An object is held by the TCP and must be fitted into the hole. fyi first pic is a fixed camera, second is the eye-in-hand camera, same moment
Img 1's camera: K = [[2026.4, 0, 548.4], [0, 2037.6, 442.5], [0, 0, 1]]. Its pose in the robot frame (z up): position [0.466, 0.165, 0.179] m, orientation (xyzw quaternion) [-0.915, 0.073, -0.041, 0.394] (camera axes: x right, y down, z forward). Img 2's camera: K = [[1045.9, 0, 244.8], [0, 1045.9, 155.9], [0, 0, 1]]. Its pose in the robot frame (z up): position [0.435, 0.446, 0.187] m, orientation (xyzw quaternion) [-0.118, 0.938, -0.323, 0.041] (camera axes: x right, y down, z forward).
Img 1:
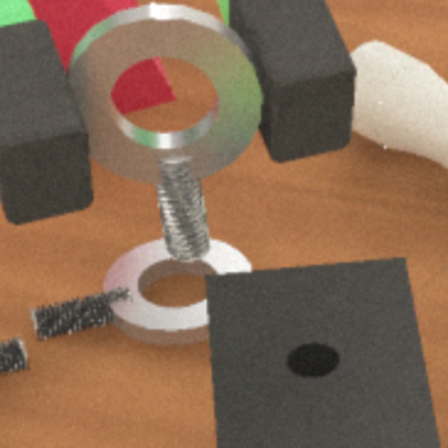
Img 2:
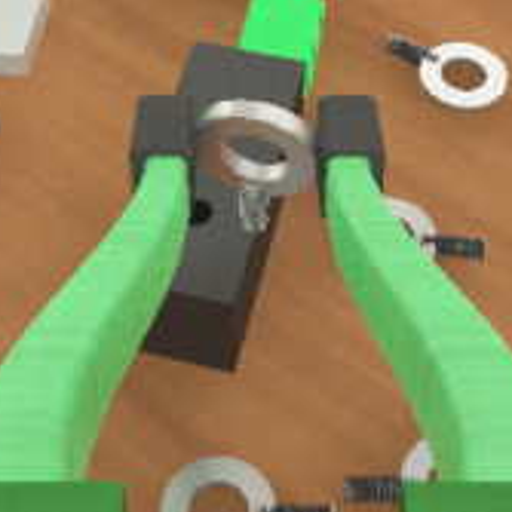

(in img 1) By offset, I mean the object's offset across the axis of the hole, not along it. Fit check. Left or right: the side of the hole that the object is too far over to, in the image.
Left
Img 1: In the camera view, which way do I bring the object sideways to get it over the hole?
To the right
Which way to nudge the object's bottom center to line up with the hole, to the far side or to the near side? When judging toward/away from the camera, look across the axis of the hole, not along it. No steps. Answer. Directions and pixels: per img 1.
Near side
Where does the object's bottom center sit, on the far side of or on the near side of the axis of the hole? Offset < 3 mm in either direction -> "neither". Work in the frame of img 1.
Far side
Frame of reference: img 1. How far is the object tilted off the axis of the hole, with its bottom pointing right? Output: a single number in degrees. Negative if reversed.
1
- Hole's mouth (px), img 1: (313, 360)
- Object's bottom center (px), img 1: (188, 250)
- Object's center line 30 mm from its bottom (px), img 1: (150, 11)
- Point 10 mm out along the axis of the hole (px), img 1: (307, 291)
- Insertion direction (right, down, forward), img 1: [-0.02, 0.73, 0.69]
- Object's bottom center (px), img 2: (253, 220)
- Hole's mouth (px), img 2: (196, 211)
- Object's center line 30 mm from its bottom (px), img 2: (258, 110)
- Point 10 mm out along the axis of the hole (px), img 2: (194, 179)
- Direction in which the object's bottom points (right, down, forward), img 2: [-0.02, 0.59, 0.80]
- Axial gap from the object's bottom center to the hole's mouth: 12 mm
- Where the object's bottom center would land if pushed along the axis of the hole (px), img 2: (253, 257)
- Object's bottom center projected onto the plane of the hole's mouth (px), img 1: (199, 330)
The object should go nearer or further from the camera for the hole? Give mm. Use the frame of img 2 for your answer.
Further, 10 mm.
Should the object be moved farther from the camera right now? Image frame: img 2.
Yes
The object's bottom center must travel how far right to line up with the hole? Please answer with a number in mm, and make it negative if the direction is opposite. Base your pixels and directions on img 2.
-10
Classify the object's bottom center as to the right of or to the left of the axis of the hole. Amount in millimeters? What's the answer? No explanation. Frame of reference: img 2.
Right, 10 mm
